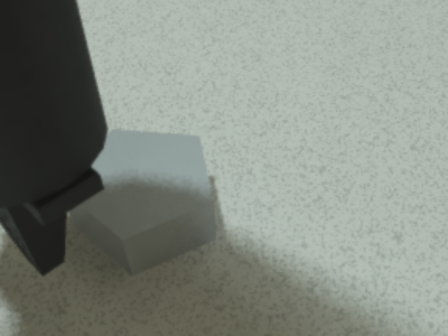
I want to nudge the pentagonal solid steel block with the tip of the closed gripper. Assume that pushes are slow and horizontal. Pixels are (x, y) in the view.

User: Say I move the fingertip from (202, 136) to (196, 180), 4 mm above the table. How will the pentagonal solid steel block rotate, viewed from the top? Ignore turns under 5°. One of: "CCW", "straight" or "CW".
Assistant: CW

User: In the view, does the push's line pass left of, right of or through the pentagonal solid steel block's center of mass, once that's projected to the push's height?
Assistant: Right of it

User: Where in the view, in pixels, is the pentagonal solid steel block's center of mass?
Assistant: (146, 196)

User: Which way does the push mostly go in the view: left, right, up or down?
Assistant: down
